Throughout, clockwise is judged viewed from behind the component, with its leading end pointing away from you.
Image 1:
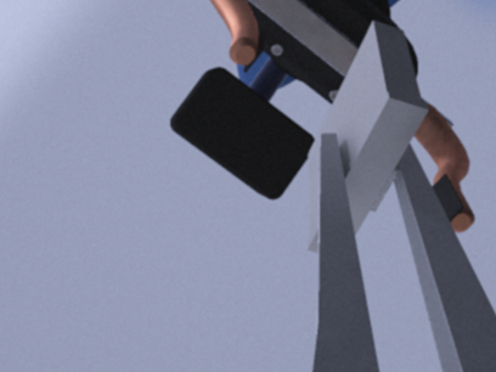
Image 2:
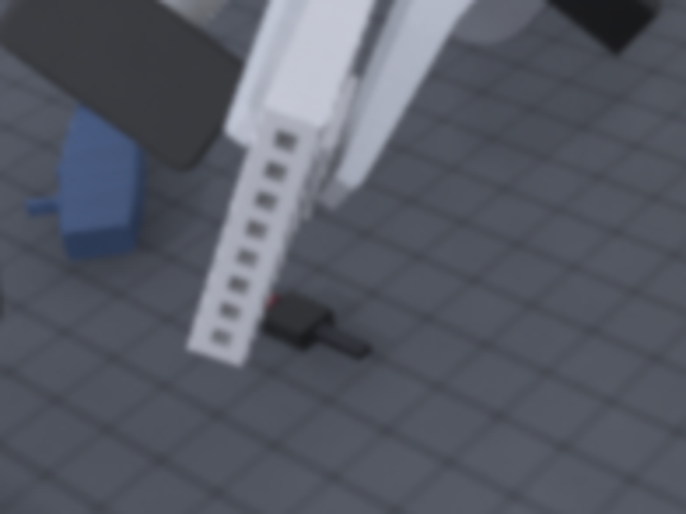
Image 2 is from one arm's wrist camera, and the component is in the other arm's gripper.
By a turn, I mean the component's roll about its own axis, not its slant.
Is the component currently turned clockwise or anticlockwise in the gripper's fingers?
clockwise
